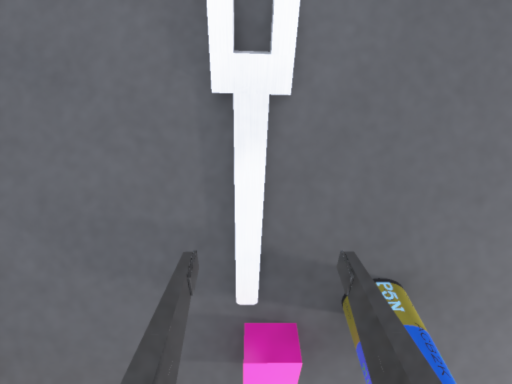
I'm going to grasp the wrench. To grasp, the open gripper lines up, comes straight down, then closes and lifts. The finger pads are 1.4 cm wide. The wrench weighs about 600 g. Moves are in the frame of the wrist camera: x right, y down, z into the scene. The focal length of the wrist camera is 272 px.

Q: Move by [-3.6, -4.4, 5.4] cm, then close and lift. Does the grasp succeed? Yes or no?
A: Yes

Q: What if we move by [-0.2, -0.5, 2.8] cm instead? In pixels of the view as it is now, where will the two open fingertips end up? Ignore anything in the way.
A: [204, 239] and [322, 239]

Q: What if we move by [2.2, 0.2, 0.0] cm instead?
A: [239, 263] and [378, 262]

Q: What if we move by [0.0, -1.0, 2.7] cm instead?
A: [207, 233] and [325, 233]

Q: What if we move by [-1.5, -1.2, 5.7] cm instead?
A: [195, 223] and [296, 223]

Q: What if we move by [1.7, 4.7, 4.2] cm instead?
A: [234, 310] and [343, 310]

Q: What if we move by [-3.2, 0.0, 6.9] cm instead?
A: [176, 237] and [272, 237]

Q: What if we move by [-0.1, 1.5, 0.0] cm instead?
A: [196, 286] and [336, 285]

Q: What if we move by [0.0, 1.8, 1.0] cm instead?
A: [201, 284] and [333, 284]
